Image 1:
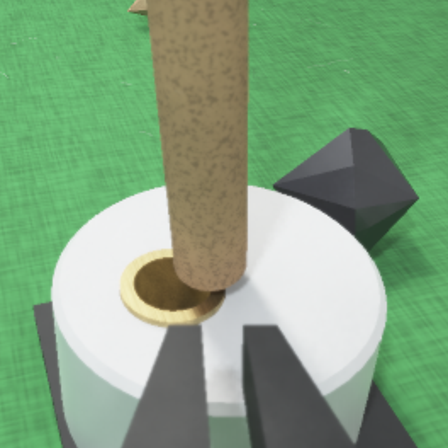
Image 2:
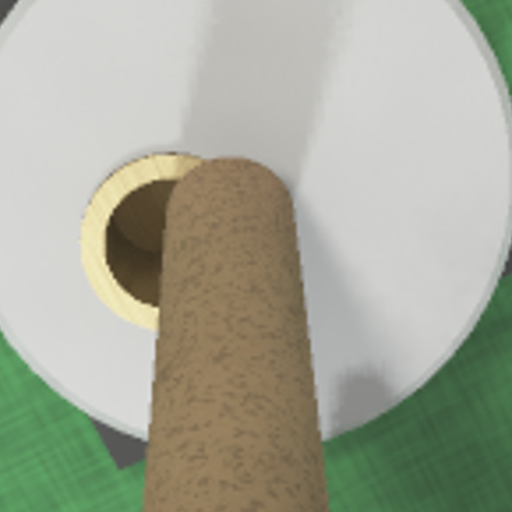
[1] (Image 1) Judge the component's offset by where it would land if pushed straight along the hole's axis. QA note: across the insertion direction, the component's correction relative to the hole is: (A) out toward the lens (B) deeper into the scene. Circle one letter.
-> A
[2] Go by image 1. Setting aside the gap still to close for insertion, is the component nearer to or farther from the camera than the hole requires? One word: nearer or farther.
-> farther
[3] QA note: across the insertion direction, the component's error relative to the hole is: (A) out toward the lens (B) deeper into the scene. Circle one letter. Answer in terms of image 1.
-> B
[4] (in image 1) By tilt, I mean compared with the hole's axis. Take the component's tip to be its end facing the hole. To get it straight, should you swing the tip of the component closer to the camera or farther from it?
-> closer
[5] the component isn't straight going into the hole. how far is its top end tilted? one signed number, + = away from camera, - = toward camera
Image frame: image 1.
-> -11°
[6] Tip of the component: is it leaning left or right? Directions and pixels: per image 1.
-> Right.
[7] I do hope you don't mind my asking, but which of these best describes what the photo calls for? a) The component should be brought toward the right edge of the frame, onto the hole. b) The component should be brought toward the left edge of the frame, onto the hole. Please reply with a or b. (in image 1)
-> b
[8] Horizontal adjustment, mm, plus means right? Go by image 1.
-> -8.3 mm
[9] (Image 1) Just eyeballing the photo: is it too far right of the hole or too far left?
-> It's too far right.
